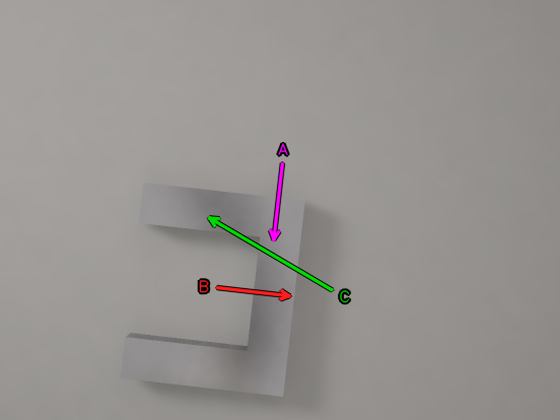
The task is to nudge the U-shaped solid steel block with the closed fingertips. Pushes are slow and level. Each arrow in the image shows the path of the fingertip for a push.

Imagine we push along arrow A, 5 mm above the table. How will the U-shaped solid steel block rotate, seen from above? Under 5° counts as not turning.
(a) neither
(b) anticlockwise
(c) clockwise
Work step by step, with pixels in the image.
The push goes from (282, 163) to (273, 239).
In the image, it goes mostly down.
The center of mass is at (229, 289).
The push's line passes right of the center of mass.
Pushing down, right of the center of mass, turns it clockwise.
Answer: c
